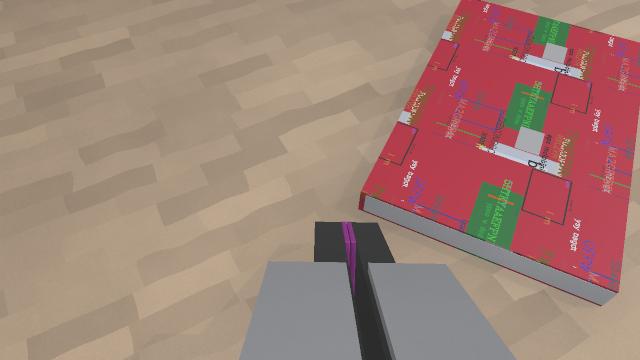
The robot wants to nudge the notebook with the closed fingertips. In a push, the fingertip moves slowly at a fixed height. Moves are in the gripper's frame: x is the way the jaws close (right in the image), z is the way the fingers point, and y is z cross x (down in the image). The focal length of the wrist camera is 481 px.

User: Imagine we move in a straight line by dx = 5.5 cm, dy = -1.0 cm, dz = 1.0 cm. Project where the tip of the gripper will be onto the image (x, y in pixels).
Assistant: [497, 217]

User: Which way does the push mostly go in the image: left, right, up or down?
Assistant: right

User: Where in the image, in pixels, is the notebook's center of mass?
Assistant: [517, 118]

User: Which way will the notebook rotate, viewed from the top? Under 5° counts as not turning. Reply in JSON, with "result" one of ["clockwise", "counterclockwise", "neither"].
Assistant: {"result": "counterclockwise"}
